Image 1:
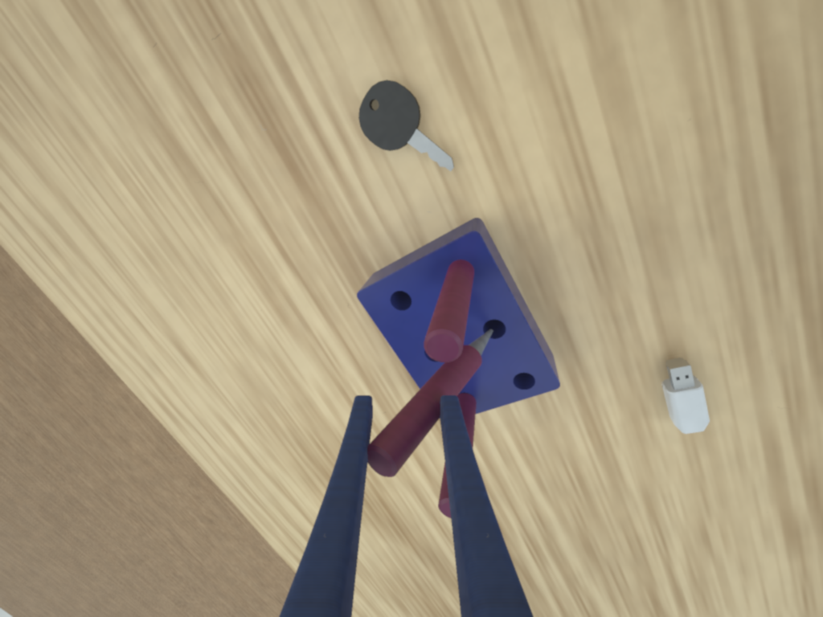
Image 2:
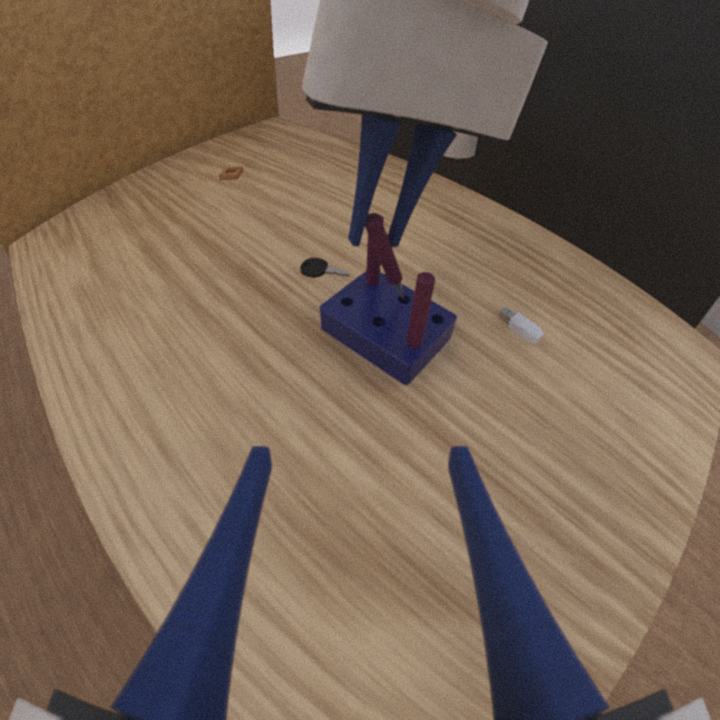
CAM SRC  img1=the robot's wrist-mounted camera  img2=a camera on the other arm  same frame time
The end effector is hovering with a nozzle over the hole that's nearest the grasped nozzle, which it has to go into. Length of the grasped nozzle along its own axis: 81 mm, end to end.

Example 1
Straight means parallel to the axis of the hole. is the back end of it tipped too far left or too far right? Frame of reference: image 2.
left

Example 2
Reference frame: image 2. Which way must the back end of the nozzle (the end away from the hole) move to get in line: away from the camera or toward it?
Away from the camera

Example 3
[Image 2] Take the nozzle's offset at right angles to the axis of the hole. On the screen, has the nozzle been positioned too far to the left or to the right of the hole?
It has been positioned too far to the left.
